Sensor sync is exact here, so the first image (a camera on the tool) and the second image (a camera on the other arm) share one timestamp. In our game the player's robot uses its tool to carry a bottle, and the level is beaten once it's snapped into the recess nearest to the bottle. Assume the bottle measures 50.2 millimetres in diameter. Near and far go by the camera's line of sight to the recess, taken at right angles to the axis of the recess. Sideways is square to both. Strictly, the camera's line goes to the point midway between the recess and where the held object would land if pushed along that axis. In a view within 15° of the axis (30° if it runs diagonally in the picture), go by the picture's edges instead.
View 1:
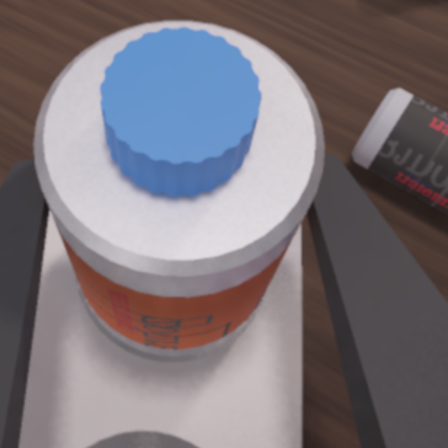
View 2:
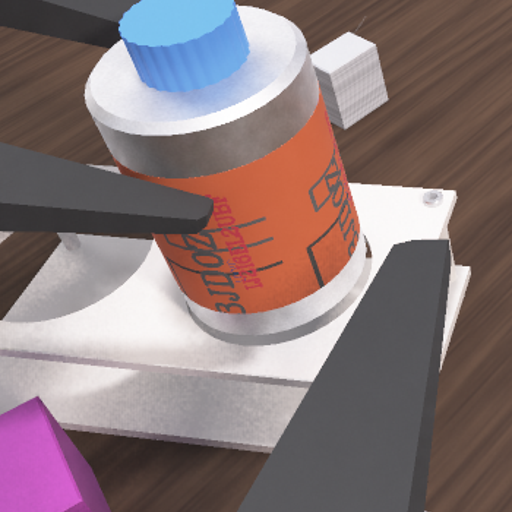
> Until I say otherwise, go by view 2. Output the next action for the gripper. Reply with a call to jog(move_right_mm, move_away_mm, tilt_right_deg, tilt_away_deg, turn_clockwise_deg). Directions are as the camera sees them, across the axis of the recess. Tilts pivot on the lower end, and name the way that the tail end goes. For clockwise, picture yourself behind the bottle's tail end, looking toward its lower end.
jog(0.1, 0.2, 0, 0, 0)
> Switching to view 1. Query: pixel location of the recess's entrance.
[171, 261]
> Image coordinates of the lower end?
[172, 260]
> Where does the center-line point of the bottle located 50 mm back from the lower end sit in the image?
[176, 181]
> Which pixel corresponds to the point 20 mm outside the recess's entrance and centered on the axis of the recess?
[172, 235]
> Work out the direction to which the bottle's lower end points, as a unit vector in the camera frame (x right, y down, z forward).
[0.02, 0.48, 0.88]
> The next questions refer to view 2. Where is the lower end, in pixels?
[278, 269]
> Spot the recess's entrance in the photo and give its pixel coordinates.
[280, 272]
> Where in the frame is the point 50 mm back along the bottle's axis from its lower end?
[223, 131]
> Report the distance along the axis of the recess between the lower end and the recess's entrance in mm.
2 mm
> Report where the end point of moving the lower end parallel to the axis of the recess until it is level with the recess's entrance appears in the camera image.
[279, 273]
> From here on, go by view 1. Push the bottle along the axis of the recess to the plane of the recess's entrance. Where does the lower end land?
[172, 261]
